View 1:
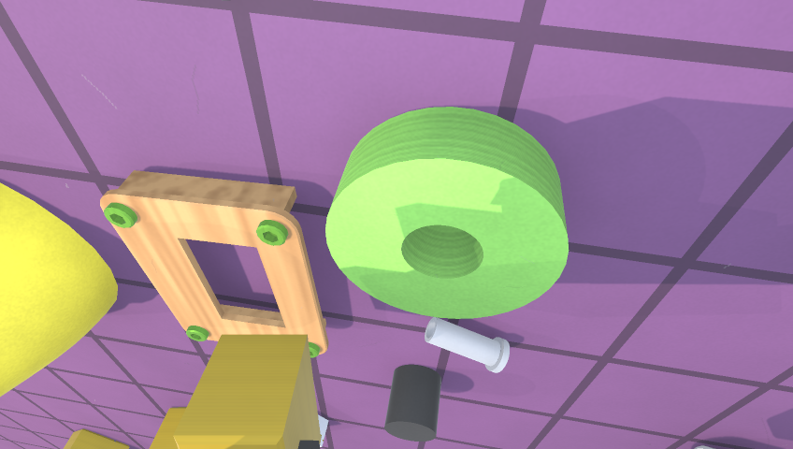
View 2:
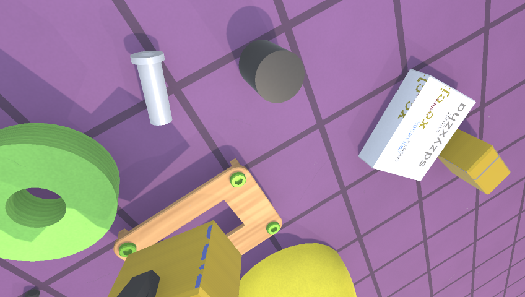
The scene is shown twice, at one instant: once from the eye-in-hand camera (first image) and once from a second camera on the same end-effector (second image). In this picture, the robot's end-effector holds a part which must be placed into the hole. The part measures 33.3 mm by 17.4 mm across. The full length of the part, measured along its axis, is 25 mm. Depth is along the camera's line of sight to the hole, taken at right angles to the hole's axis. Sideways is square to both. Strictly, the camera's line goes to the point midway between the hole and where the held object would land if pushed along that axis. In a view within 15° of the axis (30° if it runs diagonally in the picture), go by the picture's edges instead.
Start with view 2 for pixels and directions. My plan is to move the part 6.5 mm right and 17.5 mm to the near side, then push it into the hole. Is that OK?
Not yet. That move goes the wrong way. Swing the part's tail end 19° right, pivoting on its leading end. Shift the part 6.5 mm right and 17.5 mm to the far side. Then guide it straight in.
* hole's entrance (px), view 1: (237, 287)
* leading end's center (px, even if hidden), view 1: (276, 387)
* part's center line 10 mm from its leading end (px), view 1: (265, 427)
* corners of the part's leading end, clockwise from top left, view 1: (228, 334), (303, 334), (317, 432), (253, 432)
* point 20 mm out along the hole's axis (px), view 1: (202, 358)
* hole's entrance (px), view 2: (200, 235)
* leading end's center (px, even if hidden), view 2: (185, 252)
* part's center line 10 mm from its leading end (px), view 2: (178, 278)
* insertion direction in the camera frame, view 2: [-0.33, -0.47, 0.82]
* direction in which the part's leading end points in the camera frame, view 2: [0.00, -0.49, 0.87]
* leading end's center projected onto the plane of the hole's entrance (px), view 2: (178, 208)
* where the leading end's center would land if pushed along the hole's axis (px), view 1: (307, 300)
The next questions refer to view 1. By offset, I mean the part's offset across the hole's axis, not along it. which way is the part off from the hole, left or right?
right
